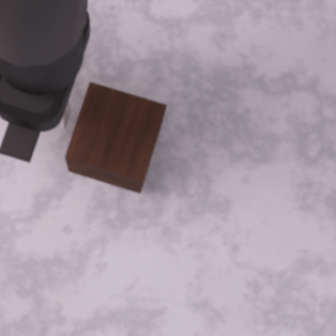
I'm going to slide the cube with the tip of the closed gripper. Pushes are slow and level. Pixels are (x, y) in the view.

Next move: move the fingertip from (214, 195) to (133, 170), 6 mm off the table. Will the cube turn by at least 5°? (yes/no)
yes
